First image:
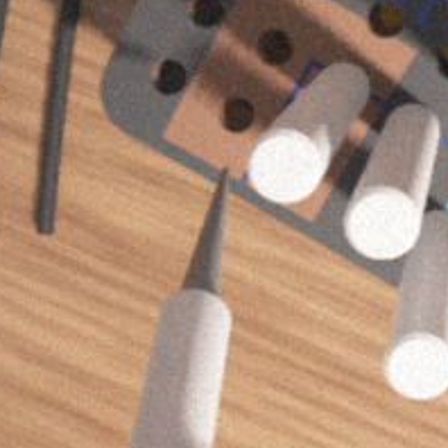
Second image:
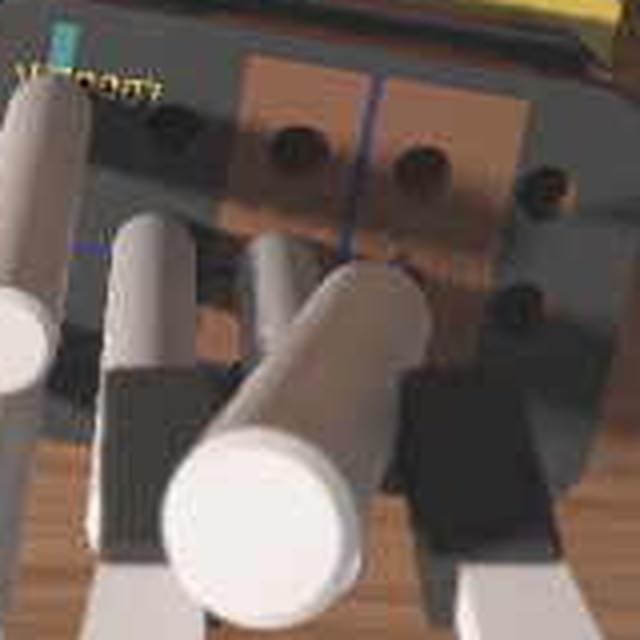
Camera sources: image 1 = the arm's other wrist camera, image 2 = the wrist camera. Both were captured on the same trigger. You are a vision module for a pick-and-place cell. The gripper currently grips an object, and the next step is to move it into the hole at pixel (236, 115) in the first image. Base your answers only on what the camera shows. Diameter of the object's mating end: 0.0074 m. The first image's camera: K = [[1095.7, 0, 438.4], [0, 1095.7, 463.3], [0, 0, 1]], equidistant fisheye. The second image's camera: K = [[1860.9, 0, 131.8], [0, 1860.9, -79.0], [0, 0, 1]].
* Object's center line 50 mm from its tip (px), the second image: (367,327)
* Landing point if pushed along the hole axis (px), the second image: (375,161)
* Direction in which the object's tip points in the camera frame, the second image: [0.21, 0.04, 0.98]
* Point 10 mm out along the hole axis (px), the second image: (432,199)
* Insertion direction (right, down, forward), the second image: [0.03, -0.21, 0.98]
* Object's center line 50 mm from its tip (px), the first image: (191,333)
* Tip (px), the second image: (404,257)
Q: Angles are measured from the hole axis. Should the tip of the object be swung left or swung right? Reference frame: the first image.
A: It should be swung right.
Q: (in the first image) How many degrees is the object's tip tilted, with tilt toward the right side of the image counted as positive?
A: -5°
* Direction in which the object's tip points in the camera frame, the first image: [-0.04, -0.72, 0.69]
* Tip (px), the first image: (226,169)
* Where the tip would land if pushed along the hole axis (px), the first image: (261,132)
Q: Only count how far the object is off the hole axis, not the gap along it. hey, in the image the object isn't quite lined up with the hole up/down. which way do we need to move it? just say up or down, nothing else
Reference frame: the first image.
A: up
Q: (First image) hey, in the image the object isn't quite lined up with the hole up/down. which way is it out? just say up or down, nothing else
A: down
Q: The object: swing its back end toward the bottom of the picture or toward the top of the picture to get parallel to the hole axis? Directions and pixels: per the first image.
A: Up
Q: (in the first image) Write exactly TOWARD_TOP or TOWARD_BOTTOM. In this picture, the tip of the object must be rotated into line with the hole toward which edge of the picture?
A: TOWARD_BOTTOM
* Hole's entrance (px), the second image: (422,173)
